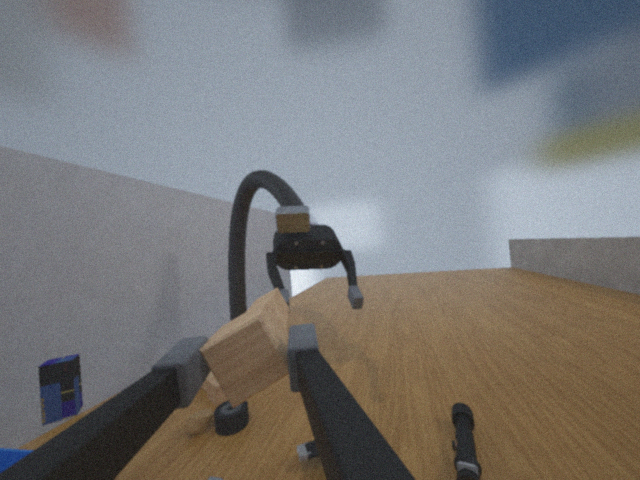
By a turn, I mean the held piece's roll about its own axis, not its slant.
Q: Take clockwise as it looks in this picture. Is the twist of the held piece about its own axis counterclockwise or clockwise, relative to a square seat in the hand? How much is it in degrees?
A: counterclockwise, 24°
